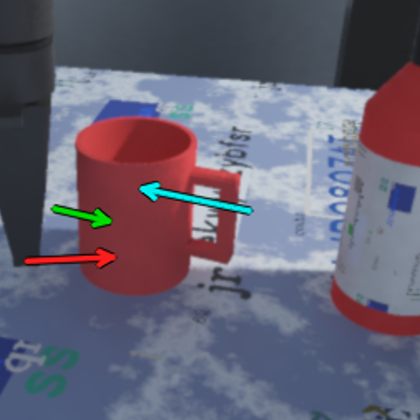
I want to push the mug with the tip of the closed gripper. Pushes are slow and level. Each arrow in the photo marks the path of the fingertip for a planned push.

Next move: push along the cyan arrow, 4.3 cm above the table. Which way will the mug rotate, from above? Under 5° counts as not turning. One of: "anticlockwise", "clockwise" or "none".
anticlockwise
